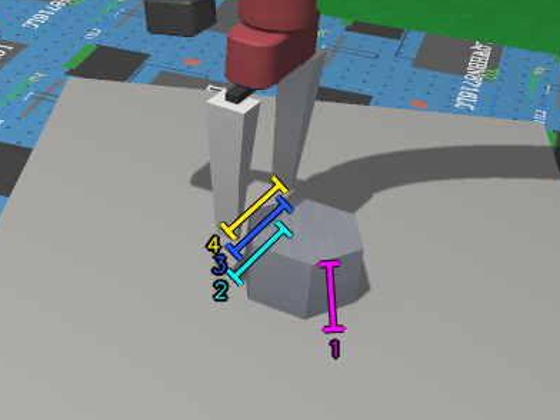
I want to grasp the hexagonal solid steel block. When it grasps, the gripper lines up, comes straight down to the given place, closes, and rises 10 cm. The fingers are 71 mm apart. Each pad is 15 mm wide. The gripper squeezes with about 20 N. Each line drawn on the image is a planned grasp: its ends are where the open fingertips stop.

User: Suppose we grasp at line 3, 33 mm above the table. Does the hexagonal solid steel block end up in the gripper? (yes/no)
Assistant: no
